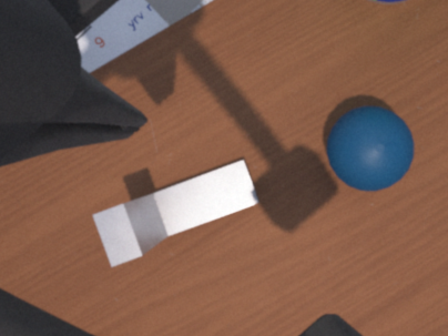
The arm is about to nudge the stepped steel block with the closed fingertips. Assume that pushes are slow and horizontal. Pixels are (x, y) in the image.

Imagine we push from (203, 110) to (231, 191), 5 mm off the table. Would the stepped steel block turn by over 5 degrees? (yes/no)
yes
